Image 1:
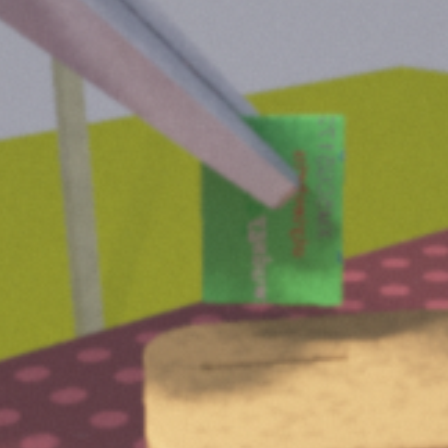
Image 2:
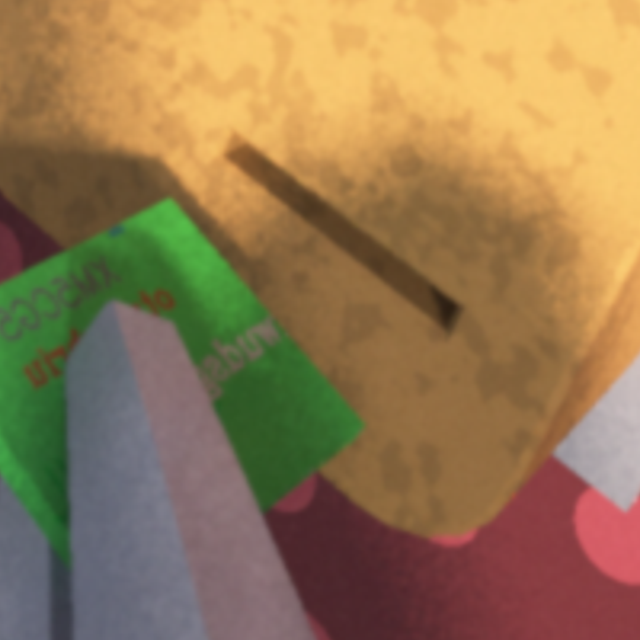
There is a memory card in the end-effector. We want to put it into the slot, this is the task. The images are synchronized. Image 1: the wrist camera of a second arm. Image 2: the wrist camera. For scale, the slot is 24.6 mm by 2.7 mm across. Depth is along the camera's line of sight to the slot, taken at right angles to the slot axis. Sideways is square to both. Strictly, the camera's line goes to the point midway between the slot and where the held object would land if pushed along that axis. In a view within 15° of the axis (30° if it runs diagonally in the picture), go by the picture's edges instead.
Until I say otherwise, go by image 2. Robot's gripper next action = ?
Tilt the memory card's back end 4 degrees to the near side, pivoting on its leading end. Roll it 11 degrees counterclockwise, as seen from its back end. Shift the memory card 2.5 mm toward the top of the picture and 5.3 mm to the near side. Then push it straight in.
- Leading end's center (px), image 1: (272,302)
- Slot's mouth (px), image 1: (277,360)
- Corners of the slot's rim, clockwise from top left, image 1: (205,362), (347,352), (350,358), (206,368)
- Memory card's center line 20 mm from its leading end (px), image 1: (272,187)
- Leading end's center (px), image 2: (259,313)
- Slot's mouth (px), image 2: (331,228)
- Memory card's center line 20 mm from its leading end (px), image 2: (114,406)
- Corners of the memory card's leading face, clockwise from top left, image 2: (171,197), (367,424), (354,440), (160,213)
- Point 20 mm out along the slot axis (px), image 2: (214,303)
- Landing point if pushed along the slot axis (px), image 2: (306,282)
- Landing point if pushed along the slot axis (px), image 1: (273,347)
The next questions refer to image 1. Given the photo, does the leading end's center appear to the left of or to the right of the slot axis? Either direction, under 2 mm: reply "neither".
neither
